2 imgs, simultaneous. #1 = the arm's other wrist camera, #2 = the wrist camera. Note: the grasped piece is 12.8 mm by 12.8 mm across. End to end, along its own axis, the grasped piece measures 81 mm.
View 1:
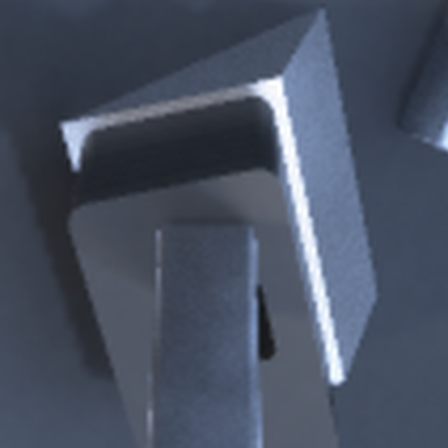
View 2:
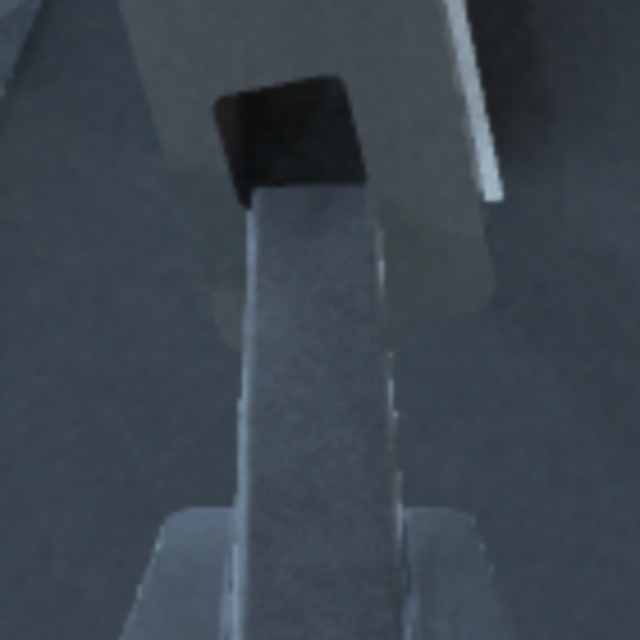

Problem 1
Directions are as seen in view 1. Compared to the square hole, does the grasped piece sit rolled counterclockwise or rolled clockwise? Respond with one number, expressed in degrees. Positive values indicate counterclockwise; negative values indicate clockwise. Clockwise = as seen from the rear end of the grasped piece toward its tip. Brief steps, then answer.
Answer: Across its tip, its midline runs from (160, 262) to (253, 263)
Matched to the square hole, that would run from (161, 271) to (252, 254)
So it's rolled about 13° clockwise
Answer: -13
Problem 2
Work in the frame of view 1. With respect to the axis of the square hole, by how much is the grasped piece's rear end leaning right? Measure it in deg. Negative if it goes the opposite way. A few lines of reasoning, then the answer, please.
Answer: Tip at (206, 262)
30 mm back along its center line: (205, 396)
If it were straight, that would be at (207, 382)
The difference has a component of 2.3 px left
At about 8.27 px/mm, that's 2.3 / 8.27 = 0.3 mm
Its rear end leans asin(0.3 / 30) = 1° that way, so its tip points right
Answer: -1
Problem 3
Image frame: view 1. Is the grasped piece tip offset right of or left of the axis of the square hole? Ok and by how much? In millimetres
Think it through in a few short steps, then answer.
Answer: Tip at (206, 262), square hole at (223, 328)
Gap along the axis ≈ 0.6 mm
Pushed straight in, it lands at (206, 260)
Its miss has a component of 15.4 px left
Scale that way ≈ 7.16 px/mm
Offset = 15.4 / 7.16 = 2.2 mm
Answer: left, 2.2 mm
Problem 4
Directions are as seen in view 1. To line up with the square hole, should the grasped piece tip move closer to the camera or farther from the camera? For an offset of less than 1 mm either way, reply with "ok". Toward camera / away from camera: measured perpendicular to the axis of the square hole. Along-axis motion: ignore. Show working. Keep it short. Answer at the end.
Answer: View 1: tip at (206, 262), square hole at (223, 328)
View 2: tip at (314, 243), square hole at (290, 144)
Let g be the gap along the axis, d the offset away from view 1's camera, and s the offset to the right in view 1
s ≈ -2.1 mm
In view 1 it looks -9.1 mm out along the axis: 0.52 g + 0.85 d + 0.01 s = -9.1
In view 2 it looks 10.0 mm out along the axis: 0.47 g - 0.88 d + 0.04 s = 10.0
Solving: g = 0.7 mm, d = -11.1 mm
Answer: farther
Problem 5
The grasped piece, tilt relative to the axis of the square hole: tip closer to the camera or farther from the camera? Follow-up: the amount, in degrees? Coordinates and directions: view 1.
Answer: closer, 4°
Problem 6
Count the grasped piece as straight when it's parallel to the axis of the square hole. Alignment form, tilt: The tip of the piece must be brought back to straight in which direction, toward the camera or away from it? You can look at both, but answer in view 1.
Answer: The tip must be brought back 4° away from the camera.
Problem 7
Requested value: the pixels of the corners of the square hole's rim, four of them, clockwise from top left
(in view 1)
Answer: (166, 298), (259, 279), (278, 357), (188, 374)
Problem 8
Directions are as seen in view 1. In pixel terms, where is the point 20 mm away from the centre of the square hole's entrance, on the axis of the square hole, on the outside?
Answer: (224, 407)
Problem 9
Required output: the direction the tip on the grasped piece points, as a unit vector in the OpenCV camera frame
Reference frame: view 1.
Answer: [0.01, -0.62, 0.79]
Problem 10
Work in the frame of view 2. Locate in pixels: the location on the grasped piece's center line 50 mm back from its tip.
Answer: (318, 524)
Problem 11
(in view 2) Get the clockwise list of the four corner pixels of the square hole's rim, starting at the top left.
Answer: (208, 98), (342, 71), (370, 188), (241, 214)
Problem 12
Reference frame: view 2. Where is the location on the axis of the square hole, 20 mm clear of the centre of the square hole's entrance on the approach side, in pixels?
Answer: (288, 248)
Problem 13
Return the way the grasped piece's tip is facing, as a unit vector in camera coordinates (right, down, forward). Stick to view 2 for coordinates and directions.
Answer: [-0.01, -0.51, 0.86]
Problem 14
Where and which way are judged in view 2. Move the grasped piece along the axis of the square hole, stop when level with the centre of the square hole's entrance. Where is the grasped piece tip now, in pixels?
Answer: (314, 240)
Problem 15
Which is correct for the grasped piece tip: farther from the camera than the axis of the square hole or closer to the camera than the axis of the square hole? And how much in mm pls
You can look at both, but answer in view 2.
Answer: farther, 11.0 mm
